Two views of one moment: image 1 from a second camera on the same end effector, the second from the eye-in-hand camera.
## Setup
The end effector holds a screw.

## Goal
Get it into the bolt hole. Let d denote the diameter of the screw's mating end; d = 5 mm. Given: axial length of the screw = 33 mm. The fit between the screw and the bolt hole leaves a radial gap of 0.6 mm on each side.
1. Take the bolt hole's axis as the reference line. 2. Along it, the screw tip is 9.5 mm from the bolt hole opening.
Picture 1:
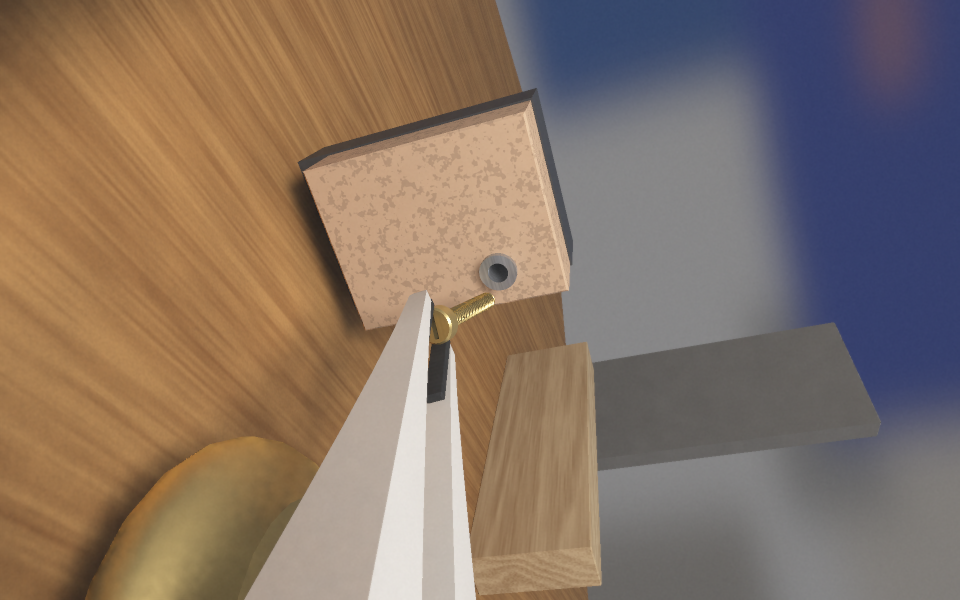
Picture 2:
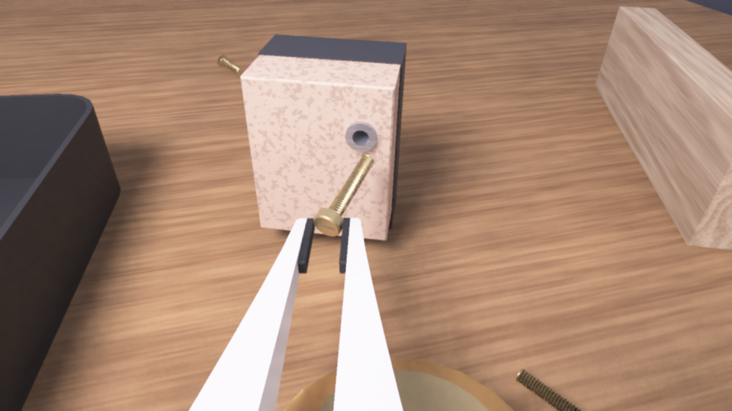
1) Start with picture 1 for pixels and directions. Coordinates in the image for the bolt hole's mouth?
(497, 273)
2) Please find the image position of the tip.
(487, 300)
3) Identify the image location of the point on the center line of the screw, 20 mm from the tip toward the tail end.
(457, 315)
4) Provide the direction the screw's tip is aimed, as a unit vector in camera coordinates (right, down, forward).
[0.41, -0.20, 0.89]
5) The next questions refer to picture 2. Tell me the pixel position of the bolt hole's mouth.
(360, 138)
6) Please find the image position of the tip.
(368, 159)
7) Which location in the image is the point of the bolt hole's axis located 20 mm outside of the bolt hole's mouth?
(351, 166)
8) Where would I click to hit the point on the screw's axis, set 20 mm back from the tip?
(343, 198)
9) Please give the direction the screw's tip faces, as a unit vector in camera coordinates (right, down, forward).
[0.40, -0.70, 0.60]
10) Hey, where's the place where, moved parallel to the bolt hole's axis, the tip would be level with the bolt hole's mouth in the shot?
(371, 146)
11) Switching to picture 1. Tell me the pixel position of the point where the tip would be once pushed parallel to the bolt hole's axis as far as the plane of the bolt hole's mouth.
(491, 287)
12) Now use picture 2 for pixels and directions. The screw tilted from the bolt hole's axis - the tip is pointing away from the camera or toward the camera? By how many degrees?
toward, 16.2°
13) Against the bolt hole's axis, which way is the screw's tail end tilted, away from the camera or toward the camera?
away
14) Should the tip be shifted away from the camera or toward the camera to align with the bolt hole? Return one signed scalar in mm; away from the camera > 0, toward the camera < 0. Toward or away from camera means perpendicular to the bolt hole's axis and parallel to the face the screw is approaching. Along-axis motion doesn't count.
-2.1
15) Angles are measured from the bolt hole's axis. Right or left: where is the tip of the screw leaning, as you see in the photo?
right
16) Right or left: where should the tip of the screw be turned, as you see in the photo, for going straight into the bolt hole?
left
